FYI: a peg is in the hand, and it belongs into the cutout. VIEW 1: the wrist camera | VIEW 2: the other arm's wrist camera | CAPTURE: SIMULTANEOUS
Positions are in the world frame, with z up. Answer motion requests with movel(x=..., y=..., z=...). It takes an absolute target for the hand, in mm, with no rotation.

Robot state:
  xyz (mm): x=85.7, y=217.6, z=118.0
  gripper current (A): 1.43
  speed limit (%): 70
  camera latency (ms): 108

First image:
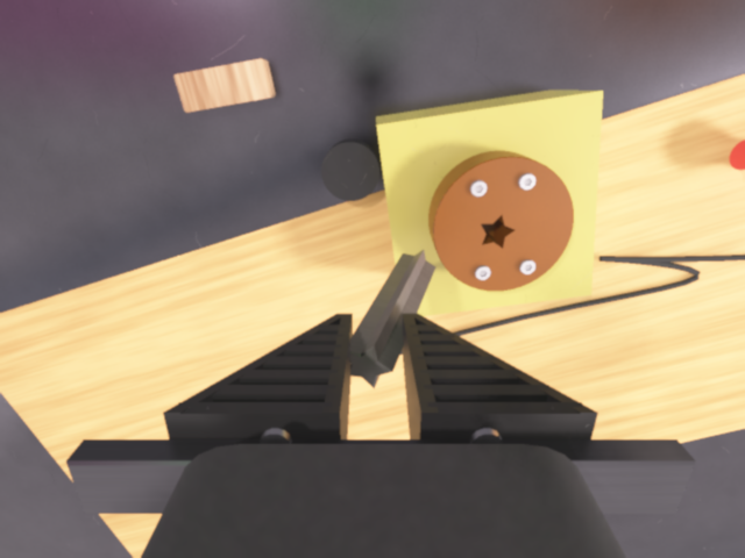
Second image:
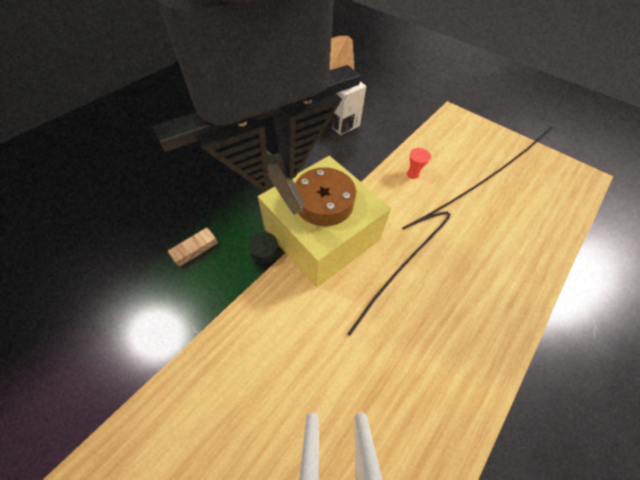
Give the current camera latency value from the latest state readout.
108 ms

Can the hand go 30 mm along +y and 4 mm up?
movel(x=85.7, y=247.6, z=122.0)
